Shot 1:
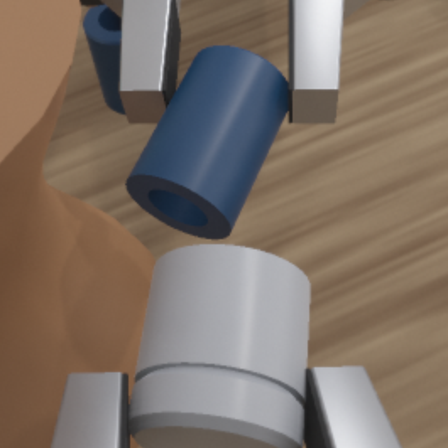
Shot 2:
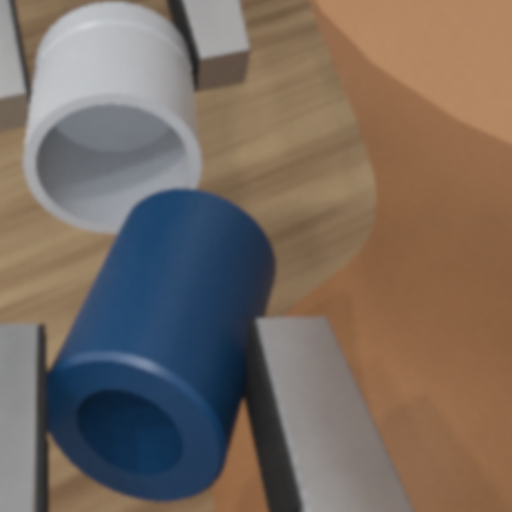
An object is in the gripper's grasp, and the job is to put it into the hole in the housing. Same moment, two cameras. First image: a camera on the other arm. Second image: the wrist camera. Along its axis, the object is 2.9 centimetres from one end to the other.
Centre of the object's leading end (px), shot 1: (177, 208)
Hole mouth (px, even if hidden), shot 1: (230, 281)
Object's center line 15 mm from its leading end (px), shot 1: (213, 137)
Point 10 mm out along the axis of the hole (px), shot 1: (237, 224)
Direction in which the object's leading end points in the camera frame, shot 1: [-0.43, 0.79, -0.43]
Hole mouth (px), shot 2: (112, 166)
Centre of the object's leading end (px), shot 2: (196, 255)
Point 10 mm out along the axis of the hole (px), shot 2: (111, 217)
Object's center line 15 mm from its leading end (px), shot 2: (164, 338)
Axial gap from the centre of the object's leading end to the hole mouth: 13.7 mm
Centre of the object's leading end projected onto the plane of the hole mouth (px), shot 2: (190, 182)
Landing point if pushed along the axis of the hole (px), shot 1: (165, 282)

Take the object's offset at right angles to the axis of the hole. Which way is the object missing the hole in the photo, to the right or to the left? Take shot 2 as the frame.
It's missing it to the right.

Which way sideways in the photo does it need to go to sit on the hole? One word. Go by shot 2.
left

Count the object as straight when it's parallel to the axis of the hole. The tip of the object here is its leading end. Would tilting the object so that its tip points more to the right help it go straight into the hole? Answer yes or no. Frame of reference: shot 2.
no

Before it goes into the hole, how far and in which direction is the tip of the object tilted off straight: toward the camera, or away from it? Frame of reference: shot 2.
5° away from the camera

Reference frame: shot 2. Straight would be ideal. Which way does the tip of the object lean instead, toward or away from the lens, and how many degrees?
Away from the lens, 5°

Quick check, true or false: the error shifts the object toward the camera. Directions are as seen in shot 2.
False

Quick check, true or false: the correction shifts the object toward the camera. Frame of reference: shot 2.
True

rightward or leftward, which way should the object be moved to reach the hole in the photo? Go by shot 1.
rightward

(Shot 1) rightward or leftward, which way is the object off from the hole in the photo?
leftward

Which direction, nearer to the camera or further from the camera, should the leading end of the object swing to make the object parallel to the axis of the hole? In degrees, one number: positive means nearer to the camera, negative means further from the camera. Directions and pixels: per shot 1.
7

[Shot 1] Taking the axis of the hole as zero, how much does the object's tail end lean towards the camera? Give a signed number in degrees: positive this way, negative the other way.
7
